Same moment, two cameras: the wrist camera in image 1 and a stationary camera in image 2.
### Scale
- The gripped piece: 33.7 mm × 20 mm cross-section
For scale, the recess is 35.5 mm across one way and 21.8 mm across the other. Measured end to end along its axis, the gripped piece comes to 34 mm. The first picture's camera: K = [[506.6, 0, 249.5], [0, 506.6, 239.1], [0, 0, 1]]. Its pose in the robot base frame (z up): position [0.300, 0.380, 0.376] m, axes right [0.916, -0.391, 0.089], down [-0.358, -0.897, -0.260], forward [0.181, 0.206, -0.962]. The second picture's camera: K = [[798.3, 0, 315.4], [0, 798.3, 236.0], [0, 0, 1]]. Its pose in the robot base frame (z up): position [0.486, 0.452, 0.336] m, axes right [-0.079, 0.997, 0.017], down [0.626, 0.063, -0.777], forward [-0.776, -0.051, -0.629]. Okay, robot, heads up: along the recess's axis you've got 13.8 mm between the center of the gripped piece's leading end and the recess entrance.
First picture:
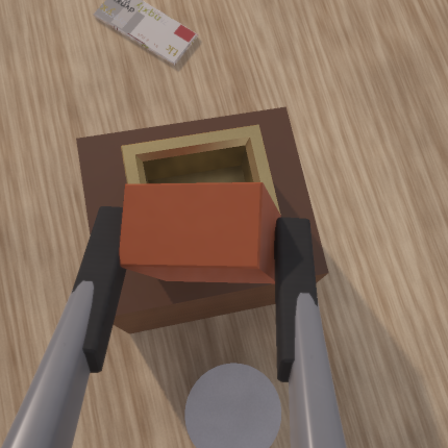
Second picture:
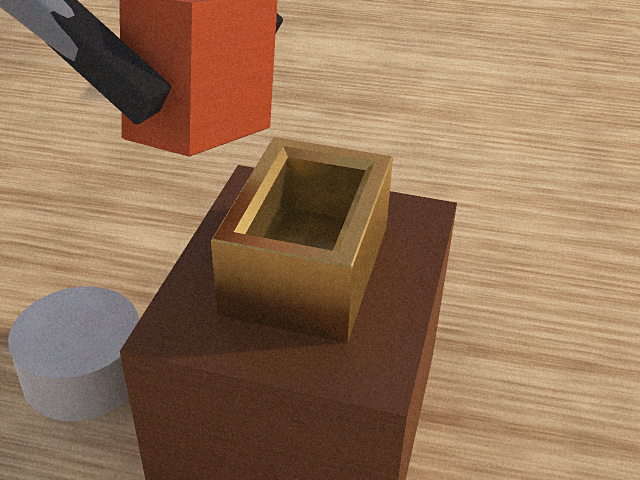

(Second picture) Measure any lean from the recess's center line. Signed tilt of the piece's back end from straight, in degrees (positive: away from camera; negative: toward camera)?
+16°
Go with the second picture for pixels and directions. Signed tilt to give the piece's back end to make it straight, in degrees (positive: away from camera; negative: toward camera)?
-16°
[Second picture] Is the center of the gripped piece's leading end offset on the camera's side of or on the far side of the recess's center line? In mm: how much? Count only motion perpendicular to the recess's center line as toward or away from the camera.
8 mm to the far side
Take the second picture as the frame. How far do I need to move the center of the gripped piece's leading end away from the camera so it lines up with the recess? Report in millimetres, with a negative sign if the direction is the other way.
-8
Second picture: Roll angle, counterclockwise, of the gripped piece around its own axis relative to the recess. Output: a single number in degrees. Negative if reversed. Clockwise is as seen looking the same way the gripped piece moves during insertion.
-15
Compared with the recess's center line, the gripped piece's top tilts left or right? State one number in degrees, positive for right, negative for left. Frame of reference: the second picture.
5
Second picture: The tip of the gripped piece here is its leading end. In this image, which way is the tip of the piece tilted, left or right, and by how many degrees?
Left, 5 degrees
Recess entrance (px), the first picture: (200, 180)
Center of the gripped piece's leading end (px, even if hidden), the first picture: (223, 248)
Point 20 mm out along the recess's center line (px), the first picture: (200, 155)
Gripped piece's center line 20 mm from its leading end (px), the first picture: (204, 235)
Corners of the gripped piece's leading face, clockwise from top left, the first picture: (172, 217), (279, 217), (277, 282), (168, 279)
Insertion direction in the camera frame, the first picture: [-0.09, 0.26, 0.96]
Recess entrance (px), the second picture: (308, 194)
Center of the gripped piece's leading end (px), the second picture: (199, 133)
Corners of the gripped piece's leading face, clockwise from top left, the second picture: (124, 139), (208, 114), (267, 128), (189, 156)
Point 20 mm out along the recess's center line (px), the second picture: (309, 126)
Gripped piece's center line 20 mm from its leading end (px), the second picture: (201, 52)
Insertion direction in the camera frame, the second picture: [-0.02, 0.78, 0.63]
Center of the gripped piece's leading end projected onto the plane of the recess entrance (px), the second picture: (203, 179)
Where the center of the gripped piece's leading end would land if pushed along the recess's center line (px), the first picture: (221, 259)
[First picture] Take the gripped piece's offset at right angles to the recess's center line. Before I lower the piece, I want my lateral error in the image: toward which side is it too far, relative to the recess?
The right.
